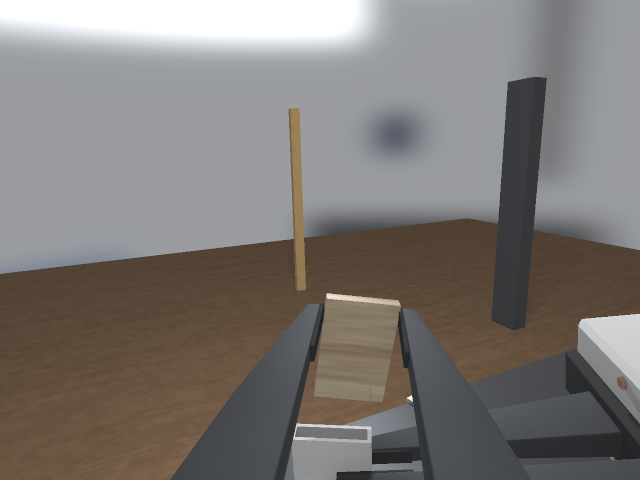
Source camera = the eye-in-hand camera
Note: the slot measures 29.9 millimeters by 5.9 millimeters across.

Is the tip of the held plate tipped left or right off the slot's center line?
left

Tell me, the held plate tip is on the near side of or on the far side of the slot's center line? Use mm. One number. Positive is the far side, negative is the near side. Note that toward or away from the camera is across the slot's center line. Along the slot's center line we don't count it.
8.8

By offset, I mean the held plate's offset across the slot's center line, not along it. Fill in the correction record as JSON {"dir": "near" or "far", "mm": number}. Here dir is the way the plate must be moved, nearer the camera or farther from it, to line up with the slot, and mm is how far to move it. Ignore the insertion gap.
{"dir": "near", "mm": 8.8}

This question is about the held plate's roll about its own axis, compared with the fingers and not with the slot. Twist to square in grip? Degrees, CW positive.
+6°

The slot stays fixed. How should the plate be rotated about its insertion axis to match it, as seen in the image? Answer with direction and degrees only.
clockwise 6 degrees

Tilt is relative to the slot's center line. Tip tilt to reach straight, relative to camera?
2° toward the camera.

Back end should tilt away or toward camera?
away
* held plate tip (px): [347, 395]
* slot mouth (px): [331, 433]
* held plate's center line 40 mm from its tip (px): [361, 313]
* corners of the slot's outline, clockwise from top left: [297, 426], [367, 429], [367, 440], [294, 436]
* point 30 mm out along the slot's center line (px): [328, 371]
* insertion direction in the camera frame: [0.05, 0.95, 0.30]
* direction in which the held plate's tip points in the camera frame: [-0.11, 0.94, 0.33]

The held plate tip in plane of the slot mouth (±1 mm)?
no
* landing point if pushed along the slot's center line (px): [348, 417]
